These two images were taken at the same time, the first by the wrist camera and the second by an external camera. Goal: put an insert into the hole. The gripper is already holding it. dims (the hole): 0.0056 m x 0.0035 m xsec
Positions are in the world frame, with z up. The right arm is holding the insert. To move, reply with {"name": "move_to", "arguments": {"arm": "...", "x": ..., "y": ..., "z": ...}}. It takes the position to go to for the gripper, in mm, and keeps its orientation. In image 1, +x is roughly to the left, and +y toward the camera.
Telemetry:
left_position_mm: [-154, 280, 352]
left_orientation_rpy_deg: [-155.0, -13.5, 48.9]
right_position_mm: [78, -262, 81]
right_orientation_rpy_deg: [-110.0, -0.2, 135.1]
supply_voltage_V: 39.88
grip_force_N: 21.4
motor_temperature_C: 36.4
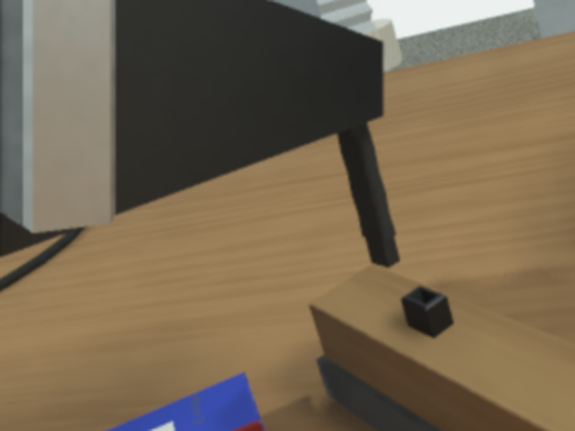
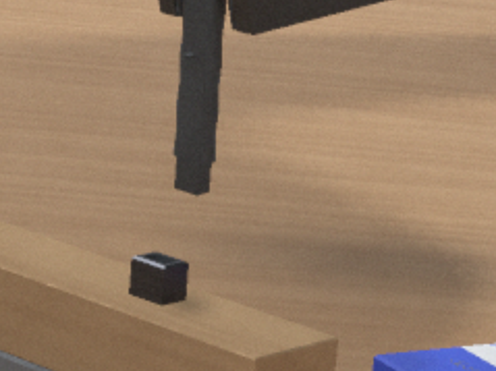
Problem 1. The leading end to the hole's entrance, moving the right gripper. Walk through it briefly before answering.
Now at [78, -262, 81]
Move by [-5, -4, -11]
x: 78 - 5 = 73
y: -262 - 4 = -266
z: 81 - 11 = 70
Answer: {"name": "move_to", "arguments": {"arm": "right", "x": 73, "y": -266, "z": 70}}
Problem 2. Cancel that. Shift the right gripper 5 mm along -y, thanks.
{"name": "move_to", "arguments": {"arm": "right", "x": 78, "y": -267, "z": 81}}
